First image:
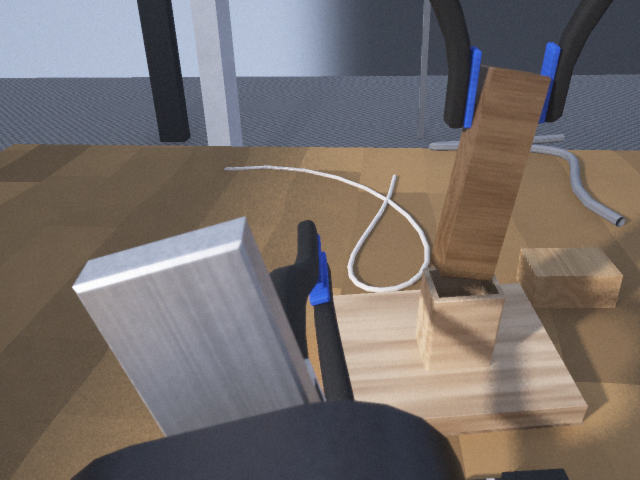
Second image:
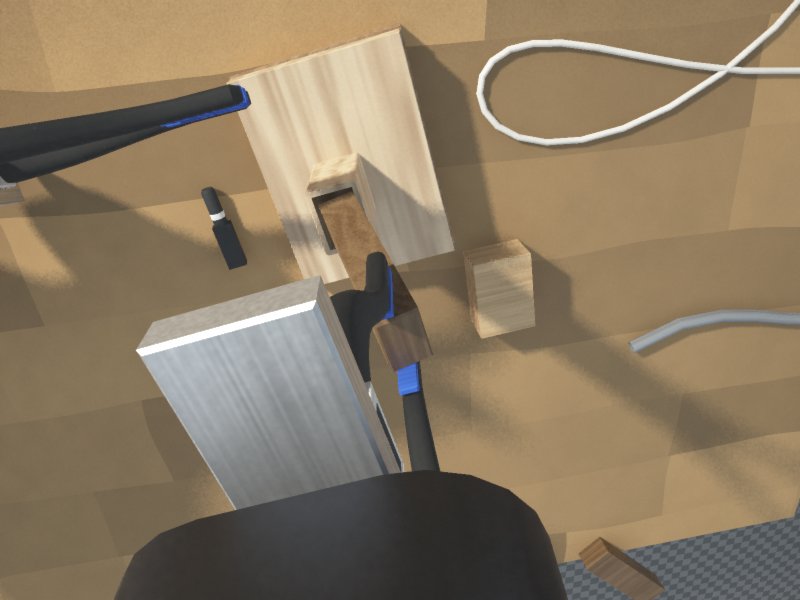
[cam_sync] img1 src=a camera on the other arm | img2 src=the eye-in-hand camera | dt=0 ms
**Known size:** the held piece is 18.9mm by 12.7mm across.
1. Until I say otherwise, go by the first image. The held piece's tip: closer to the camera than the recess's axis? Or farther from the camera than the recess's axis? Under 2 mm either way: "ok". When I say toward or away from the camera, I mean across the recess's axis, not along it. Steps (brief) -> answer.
The first image: tip at (460, 271), recess at (463, 281)
The second image: tip at (343, 219), recess at (340, 219)
Let g be the gap along the axis, d the offset away from the first image's camera, and s the offset to the right in the first image
s ≈ -1.6 mm
In the first image it looks 3.3 mm out along the axis: 0.78 g + 0.63 d = 3.3
In the second image it looks 0.8 mm across the axis (right is positive): 1.0 d + 0.07 s = 0.8
Solving: g = 3.5 mm, d = 0.9 mm
Final answer: ok
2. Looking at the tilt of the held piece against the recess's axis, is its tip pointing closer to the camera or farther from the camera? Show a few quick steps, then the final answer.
If it were straight, the held piece would be seen about 52° from end-on
It's seen about 69° from end-on
Its back end leans 69 - 52 = 17° farther from the camera, so its tip points closer to the camera
Final answer: closer
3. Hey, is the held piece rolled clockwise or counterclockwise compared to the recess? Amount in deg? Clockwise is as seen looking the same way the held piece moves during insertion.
counterclockwise, 1 degree
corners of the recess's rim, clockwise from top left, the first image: (428, 270), (485, 266), (499, 293), (438, 297)
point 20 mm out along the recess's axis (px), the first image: (470, 236)
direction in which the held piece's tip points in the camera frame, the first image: [-0.16, 0.92, 0.36]
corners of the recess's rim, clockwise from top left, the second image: (311, 197), (351, 186), (369, 240), (330, 250)
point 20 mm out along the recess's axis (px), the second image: (337, 242)
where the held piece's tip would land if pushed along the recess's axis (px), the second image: (343, 215)
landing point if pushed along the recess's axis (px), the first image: (458, 279)
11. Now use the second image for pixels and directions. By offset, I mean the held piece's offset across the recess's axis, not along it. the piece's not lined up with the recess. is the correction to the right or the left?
to the left
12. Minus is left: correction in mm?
-0.8 mm
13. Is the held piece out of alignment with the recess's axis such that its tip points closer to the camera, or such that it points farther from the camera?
closer
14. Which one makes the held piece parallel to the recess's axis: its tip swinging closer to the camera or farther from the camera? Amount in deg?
farther, 5 degrees
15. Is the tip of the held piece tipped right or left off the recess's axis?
left
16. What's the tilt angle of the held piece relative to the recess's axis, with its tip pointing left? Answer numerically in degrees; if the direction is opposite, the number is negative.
17
